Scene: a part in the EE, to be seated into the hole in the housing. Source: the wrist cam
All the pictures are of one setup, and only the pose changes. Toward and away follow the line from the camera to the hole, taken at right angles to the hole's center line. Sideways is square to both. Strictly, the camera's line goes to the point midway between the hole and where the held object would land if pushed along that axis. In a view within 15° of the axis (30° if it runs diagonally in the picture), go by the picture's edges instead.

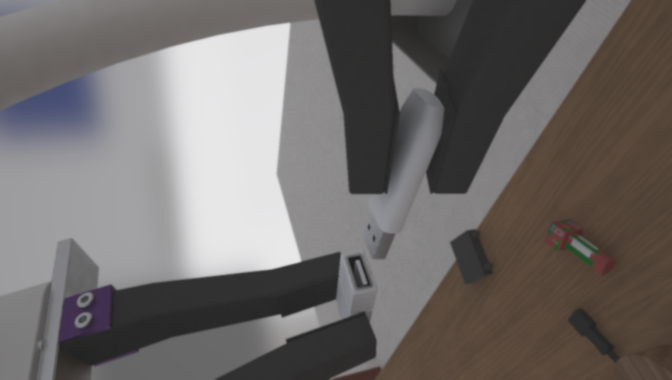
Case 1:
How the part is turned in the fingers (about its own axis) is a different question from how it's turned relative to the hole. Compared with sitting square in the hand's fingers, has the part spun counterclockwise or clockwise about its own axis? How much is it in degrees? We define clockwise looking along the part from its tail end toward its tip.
12.6° counterclockwise

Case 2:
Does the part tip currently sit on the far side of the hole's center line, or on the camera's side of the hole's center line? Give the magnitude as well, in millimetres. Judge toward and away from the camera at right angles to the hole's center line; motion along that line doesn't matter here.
2 mm to the far side

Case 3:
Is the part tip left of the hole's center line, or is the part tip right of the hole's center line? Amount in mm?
3 mm right

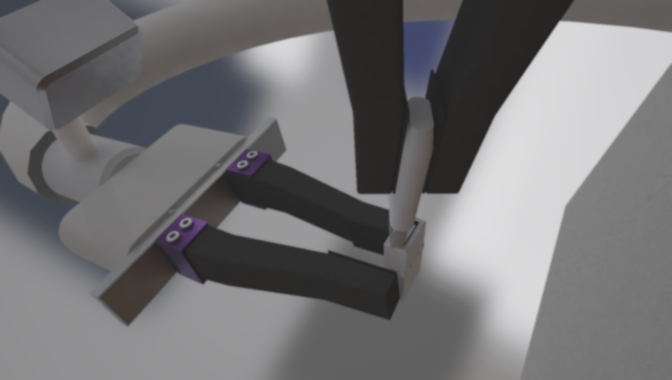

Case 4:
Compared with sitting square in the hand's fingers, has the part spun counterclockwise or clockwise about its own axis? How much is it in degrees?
2.7° clockwise

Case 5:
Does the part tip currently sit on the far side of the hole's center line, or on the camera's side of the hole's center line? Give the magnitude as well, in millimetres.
3 mm to the camera's side

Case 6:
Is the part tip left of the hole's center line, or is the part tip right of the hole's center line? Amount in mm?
3 mm left

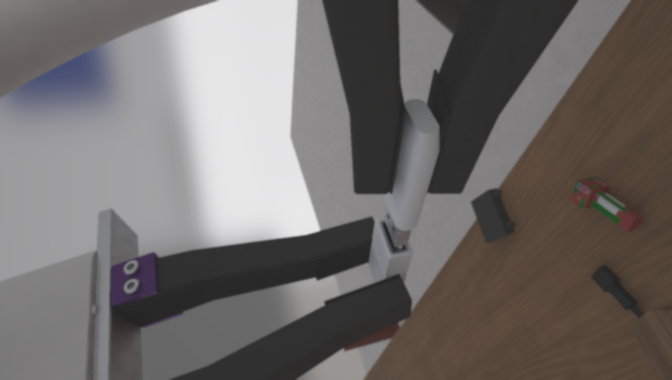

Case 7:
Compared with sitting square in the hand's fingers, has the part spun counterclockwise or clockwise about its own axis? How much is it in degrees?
13.4° counterclockwise

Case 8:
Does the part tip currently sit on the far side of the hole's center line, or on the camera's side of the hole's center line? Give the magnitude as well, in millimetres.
0 mm

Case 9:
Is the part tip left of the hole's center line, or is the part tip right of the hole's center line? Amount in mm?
0 mm

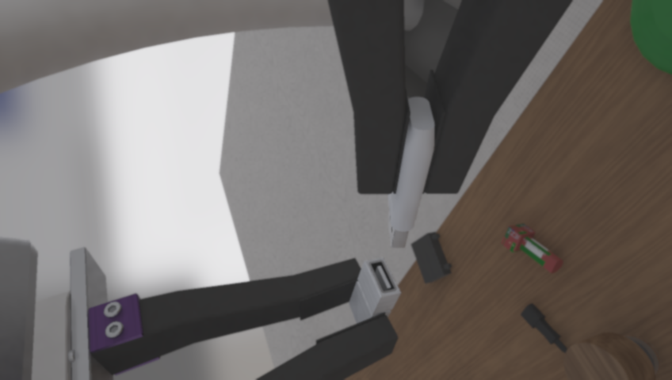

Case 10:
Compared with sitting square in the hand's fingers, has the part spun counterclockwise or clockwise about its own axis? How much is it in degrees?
0.0°

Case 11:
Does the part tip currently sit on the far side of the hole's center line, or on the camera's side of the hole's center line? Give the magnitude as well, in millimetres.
1 mm to the far side

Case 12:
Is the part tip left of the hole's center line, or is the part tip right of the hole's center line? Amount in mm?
2 mm left
